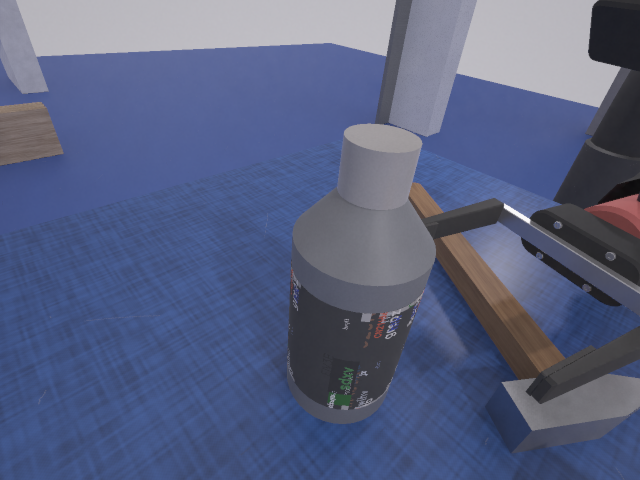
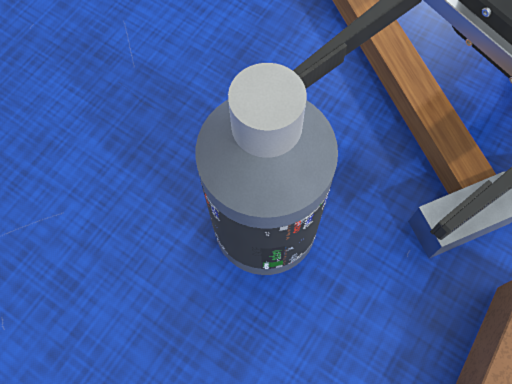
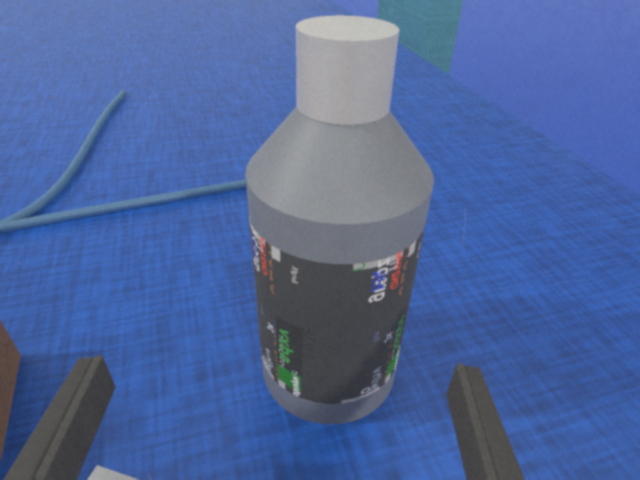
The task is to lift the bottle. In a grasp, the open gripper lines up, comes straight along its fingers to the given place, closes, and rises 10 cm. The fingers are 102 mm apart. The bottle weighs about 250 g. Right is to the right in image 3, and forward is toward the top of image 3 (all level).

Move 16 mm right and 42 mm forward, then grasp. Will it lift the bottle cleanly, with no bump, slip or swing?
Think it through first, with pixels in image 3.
Open fingertips: (195, 276) and (468, 282)
Their height above the table: 60 mm
Way in: clear.
The fingers overlap it by 23 mm from their tips.
Width at the pads: 58 mm
Once gripped, the pads press on it about 15° from head-on.
Weight: about 250 g
Center of mass: (334, 266)
The pads can hold that.
Answer: Yes

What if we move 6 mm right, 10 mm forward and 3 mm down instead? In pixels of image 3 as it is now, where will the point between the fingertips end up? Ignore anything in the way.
(300, 356)

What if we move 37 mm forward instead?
(287, 288)
